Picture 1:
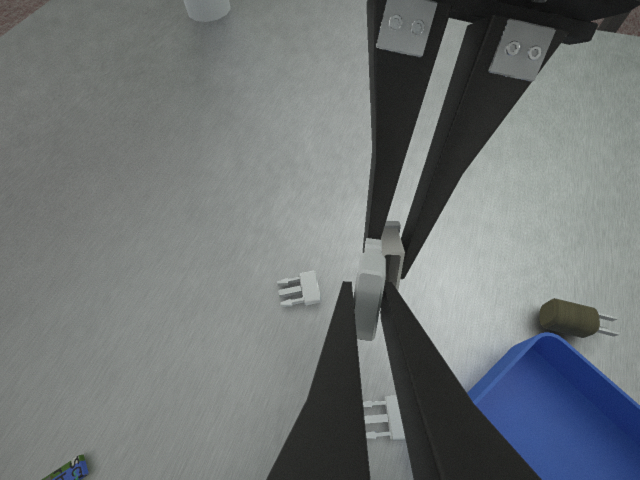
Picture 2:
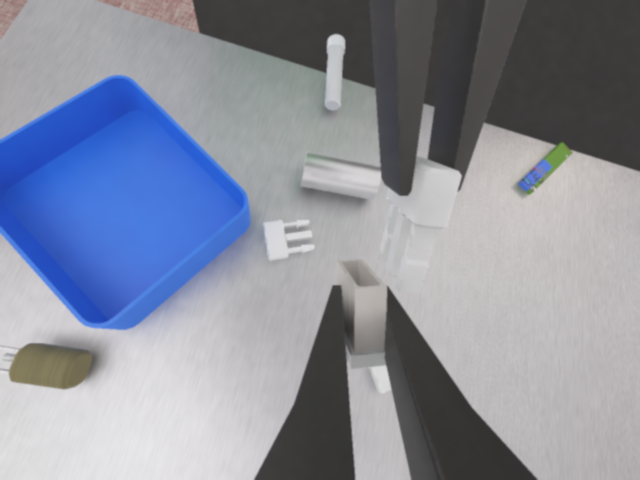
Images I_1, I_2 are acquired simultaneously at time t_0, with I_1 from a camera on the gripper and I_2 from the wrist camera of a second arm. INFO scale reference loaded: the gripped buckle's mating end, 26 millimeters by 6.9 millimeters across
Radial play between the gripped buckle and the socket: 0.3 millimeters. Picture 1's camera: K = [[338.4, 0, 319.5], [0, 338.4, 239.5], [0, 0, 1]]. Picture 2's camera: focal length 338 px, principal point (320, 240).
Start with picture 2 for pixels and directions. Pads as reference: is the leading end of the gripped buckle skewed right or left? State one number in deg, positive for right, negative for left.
-8
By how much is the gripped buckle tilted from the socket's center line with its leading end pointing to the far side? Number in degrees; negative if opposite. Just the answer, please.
+5
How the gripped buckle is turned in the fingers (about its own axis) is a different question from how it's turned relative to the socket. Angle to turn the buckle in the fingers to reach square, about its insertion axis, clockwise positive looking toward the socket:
-5°
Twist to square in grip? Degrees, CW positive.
-5°
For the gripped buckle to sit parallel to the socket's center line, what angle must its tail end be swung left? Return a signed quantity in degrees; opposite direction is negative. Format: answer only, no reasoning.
+10
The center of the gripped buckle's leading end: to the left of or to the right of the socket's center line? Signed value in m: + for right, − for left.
+0.0127
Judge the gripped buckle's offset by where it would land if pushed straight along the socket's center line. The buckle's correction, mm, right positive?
-12.7 mm
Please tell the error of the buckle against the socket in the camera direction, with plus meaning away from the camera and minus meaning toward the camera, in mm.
-6.4 mm
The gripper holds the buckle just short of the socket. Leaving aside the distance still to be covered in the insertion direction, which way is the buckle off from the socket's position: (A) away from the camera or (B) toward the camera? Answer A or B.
B
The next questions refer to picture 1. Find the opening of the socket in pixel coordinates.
(389, 278)
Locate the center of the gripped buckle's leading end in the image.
(370, 262)
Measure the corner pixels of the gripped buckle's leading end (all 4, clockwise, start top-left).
(366, 237), (381, 240), (374, 285), (359, 283)
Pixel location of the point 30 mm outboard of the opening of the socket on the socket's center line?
(399, 324)
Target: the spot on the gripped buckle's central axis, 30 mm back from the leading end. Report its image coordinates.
(367, 298)
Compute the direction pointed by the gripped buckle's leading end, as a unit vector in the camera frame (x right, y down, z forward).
[0.18, -0.39, 0.90]
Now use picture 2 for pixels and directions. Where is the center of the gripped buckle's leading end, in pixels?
(397, 274)
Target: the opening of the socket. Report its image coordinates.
(359, 272)
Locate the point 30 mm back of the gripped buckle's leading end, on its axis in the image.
(419, 184)
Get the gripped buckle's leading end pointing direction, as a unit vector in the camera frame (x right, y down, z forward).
[-0.14, 0.93, 0.35]
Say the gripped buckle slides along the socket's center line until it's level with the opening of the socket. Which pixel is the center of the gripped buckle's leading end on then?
(396, 280)
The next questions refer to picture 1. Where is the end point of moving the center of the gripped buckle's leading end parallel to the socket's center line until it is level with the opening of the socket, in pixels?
(370, 259)
